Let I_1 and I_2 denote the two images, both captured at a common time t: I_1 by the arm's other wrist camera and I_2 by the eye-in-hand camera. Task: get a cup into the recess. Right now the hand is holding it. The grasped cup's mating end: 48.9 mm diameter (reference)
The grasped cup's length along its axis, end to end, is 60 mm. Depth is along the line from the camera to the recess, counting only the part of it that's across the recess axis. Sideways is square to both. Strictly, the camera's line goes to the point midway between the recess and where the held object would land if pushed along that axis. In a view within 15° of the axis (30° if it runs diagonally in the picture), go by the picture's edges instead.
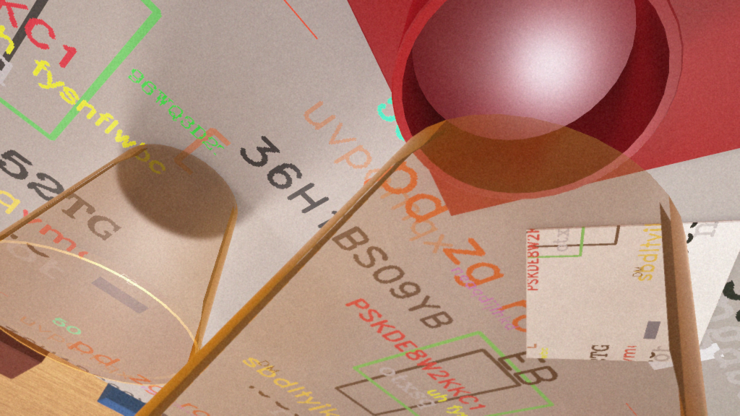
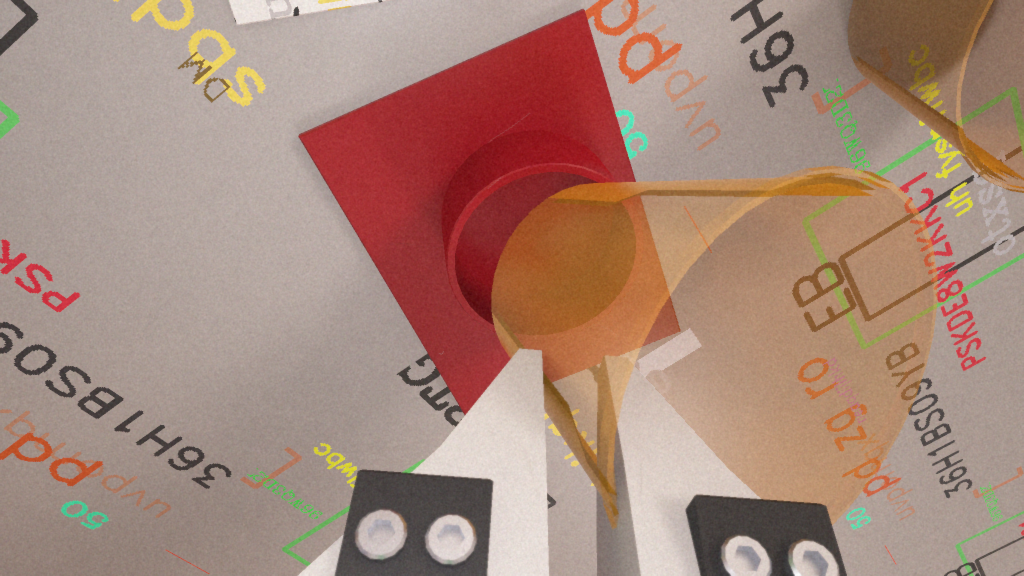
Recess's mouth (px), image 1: (526, 97)
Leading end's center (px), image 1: (517, 226)
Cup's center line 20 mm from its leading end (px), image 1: (478, 324)
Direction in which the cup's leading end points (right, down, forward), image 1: [0.46, -0.73, 0.50]
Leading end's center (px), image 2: (584, 286)
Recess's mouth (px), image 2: (546, 259)
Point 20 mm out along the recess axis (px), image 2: (561, 296)
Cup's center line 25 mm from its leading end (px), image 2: (651, 321)
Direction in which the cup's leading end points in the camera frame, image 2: [-0.46, -0.29, 0.84]
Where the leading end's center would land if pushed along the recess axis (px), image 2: (558, 230)
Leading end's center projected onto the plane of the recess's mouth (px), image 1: (507, 132)
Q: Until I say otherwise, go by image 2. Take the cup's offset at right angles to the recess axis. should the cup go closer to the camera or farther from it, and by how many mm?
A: farther from the camera, 7.0 mm
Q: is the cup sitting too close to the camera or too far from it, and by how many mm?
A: too close to the camera, 7.0 mm
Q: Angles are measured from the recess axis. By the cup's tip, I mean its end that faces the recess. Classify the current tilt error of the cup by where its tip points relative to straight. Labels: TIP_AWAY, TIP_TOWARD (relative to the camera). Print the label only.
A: TIP_AWAY
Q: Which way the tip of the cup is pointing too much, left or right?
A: It points too much to the left.
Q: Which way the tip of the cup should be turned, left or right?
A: It should be turned to the right.
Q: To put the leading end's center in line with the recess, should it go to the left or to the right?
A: Left
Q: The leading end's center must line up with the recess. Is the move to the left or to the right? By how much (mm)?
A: 6.0 mm left
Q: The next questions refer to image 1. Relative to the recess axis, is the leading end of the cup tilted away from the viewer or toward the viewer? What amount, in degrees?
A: 6° toward
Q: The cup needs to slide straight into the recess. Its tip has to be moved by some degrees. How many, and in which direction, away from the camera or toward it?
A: 6 degrees, away from the camera.
